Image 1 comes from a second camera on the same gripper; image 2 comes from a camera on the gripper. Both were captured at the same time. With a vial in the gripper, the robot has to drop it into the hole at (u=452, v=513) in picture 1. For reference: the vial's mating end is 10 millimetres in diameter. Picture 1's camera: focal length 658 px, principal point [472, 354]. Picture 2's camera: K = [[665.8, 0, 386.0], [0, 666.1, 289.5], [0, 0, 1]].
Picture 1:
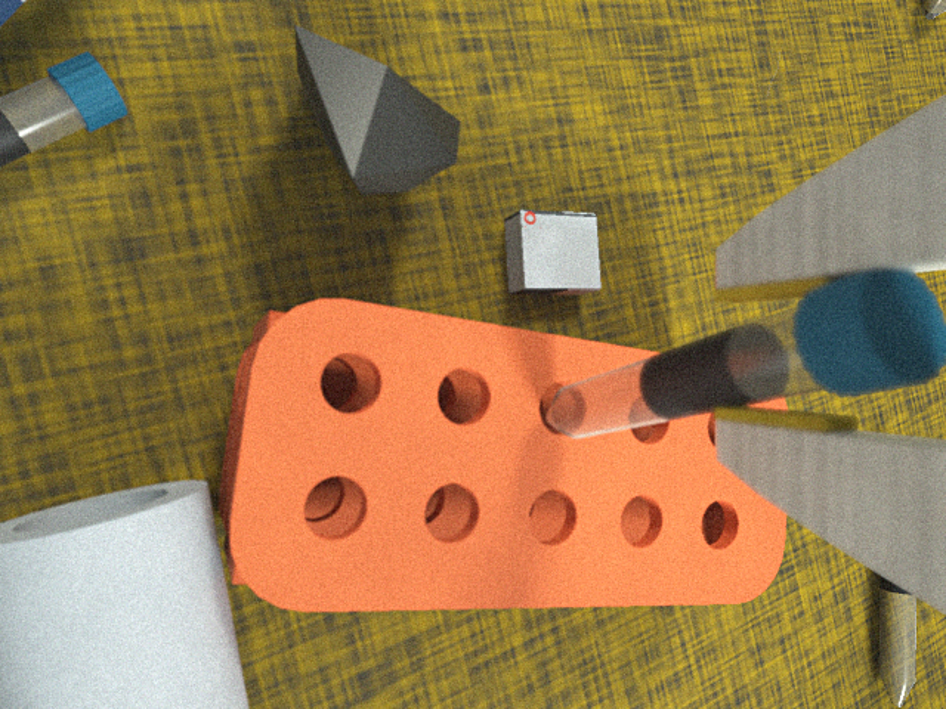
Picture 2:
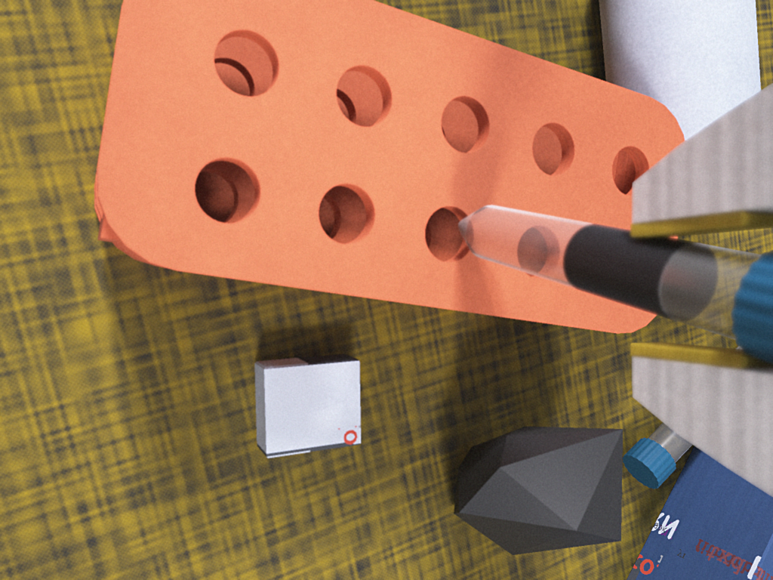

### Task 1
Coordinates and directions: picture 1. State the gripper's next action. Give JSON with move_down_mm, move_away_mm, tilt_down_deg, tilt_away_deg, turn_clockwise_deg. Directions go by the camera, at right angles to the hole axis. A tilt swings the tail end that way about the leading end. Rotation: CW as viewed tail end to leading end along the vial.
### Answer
{"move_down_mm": 21.6, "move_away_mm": -16.5, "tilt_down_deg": 9, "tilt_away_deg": 4, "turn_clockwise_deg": 0}
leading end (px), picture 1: [551, 417]
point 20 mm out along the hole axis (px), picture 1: [499, 534]
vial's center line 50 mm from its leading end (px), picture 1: [737, 367]
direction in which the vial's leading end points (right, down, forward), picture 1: [-0.37, 0.22, 0.90]
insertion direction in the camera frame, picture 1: [-0.40, 0.05, 0.91]
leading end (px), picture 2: [463, 225]
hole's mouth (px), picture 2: [553, 149]
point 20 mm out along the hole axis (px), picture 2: [624, 134]
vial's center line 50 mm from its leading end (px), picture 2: [666, 276]
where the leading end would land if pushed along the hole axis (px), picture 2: [462, 225]
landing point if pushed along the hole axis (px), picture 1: [550, 417]

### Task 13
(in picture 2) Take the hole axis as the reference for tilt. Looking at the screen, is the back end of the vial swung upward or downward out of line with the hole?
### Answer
downward

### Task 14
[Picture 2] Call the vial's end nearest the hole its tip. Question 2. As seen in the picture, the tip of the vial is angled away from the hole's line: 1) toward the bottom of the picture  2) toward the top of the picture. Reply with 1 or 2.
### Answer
2
